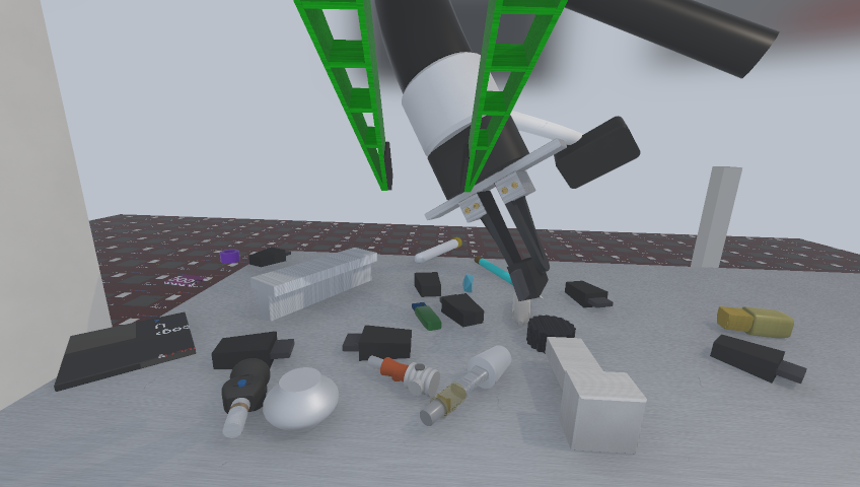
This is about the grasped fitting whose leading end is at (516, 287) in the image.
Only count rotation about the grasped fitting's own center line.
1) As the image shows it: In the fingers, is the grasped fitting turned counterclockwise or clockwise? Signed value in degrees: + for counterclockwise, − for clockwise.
-7
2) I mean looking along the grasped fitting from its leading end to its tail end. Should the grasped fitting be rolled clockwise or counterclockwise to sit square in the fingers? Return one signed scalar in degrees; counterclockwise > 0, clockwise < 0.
7
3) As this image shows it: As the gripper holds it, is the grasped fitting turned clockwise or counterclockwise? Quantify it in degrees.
Clockwise, 7°
